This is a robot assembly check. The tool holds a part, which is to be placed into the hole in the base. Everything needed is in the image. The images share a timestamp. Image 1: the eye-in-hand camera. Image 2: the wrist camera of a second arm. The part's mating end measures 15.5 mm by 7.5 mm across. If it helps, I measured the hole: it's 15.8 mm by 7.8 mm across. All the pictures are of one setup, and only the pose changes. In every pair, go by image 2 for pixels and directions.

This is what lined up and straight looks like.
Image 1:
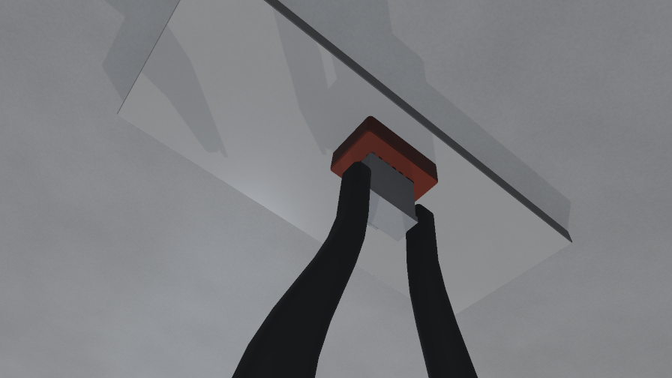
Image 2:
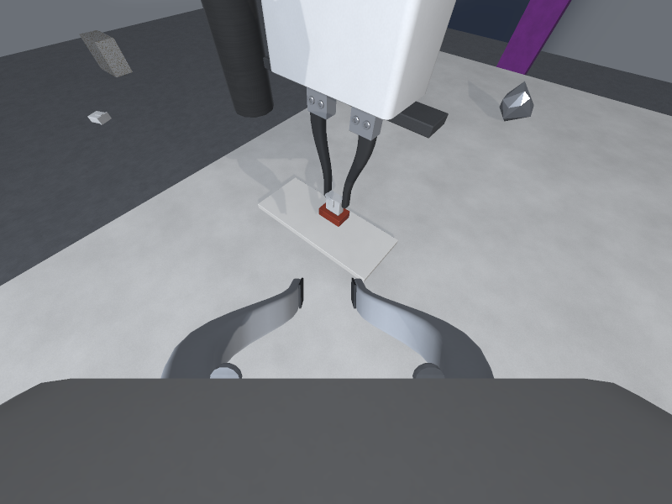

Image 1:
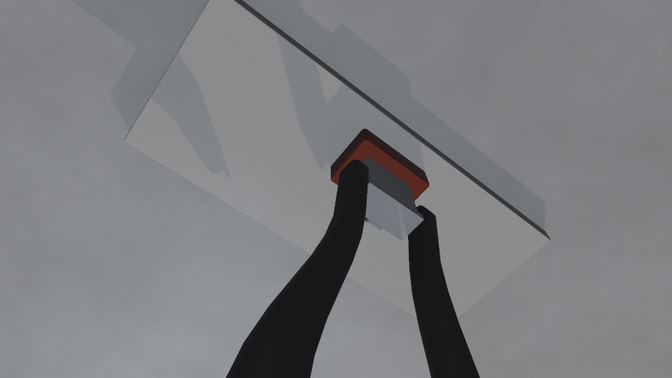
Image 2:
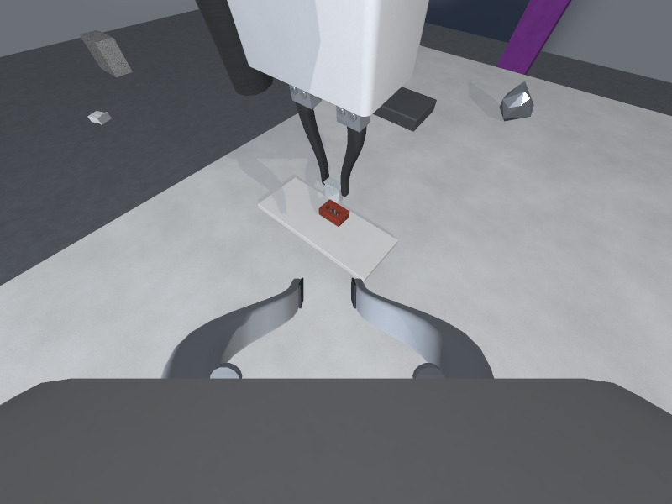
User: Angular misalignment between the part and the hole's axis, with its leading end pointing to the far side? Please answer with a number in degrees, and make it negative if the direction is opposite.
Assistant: 0
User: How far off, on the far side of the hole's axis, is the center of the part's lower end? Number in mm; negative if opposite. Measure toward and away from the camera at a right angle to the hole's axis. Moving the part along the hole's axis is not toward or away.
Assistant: 6
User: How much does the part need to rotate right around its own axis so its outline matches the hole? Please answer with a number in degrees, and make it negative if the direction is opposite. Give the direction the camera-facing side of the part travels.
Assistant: 0
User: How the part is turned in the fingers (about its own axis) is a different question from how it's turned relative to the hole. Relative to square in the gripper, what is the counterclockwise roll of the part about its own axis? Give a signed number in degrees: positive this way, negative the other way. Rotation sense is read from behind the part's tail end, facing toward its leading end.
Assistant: 1
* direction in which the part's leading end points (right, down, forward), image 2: [-0.02, 0.53, 0.85]
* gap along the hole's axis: 10 mm

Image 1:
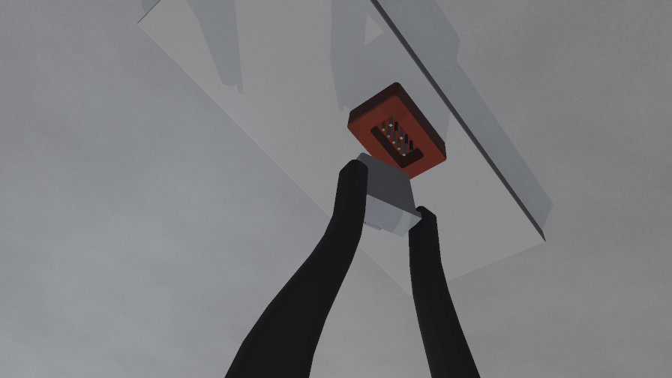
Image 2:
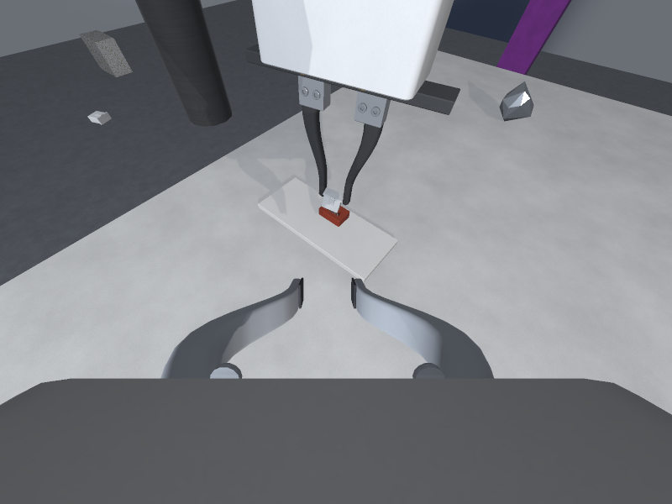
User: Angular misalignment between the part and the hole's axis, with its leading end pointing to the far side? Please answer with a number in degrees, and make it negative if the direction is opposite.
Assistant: 3
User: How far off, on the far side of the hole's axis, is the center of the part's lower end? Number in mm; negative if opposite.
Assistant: -5
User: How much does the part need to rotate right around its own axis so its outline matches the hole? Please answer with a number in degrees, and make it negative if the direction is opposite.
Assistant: -19
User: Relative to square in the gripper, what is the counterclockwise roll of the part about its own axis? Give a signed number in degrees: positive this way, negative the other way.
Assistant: 6
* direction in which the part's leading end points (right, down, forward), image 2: [-0.18, 0.47, 0.86]
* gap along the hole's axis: 8 mm

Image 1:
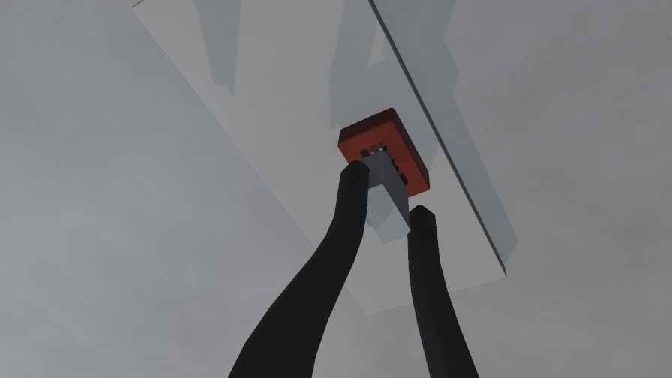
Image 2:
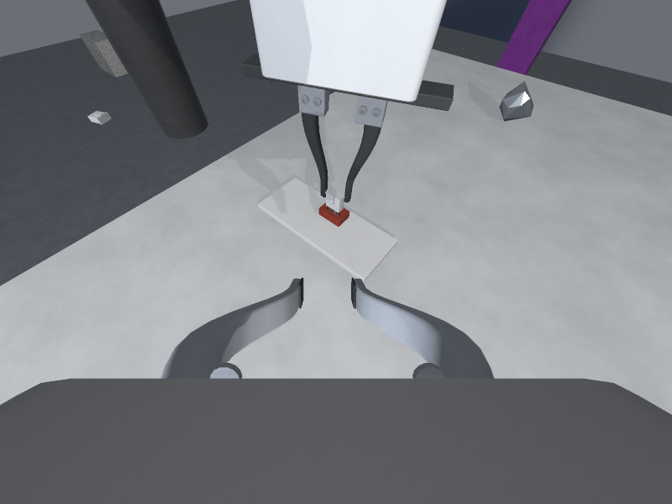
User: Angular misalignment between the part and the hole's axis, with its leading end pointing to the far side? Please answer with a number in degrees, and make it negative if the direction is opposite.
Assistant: 0
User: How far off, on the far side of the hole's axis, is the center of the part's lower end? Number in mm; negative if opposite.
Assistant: 0
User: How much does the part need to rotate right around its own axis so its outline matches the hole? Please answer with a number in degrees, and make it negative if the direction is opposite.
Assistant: 0
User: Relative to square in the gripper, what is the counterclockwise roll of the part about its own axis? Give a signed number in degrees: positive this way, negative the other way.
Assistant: -23
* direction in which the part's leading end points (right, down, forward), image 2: [-0.02, 0.53, 0.85]
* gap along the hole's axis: 4 mm
